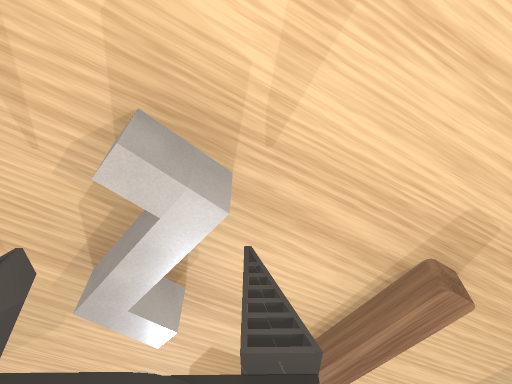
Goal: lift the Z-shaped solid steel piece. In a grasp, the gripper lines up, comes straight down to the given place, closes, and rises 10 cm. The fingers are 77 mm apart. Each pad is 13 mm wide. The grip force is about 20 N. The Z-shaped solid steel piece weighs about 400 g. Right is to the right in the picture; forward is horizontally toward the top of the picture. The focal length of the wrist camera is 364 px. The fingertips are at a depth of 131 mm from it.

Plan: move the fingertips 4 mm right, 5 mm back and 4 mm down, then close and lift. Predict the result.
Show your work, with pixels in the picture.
Open fingertips: (50, 262) and (255, 260)
Their height above the table: 20 mm
Way in: clear.
The fingers overlap it by 4 mm from their tips.
Width at the pads: 31 mm
Once gripped, the pads press on it head-on.
Weight: about 400 g
Center of mass: (149, 246), 0 mm horizontally from the middle of where it's gripped
The pads can hold that.
Answer: It's held firmly, and lifts cleanly.

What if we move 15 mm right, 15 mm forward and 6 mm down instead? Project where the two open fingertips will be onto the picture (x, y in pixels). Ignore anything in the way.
(64, 217) and (286, 215)

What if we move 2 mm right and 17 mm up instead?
(9, 299) and (249, 297)
